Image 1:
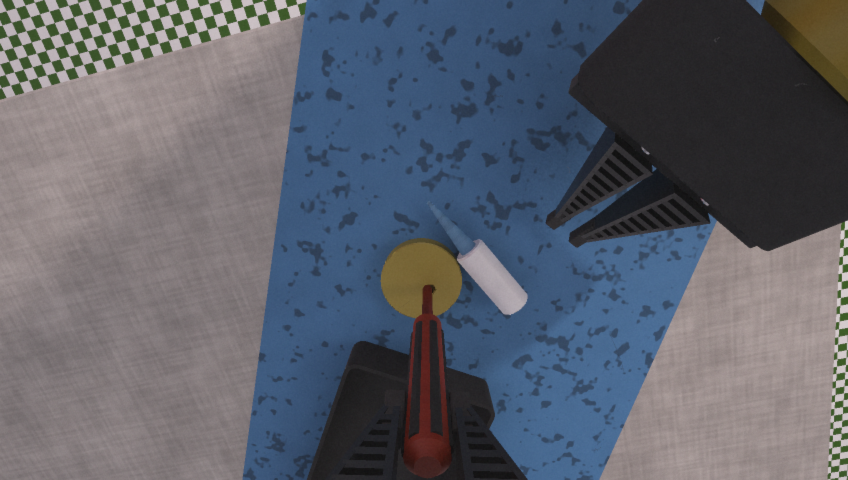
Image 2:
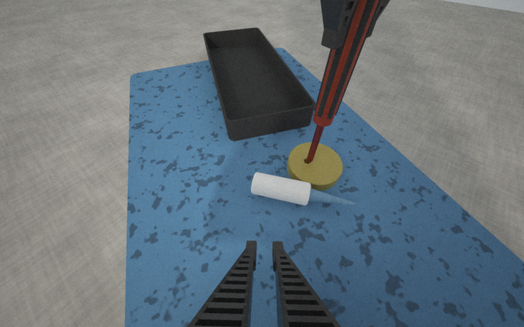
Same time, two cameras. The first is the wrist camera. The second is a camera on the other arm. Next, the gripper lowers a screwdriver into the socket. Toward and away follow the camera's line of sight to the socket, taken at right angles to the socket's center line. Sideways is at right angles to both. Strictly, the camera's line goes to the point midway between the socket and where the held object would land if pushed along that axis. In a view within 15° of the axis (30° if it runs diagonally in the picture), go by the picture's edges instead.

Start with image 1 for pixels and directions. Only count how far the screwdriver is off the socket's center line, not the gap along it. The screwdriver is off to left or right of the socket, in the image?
Left

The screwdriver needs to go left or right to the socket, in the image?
Right

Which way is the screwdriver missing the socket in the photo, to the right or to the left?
It's missing it to the left.
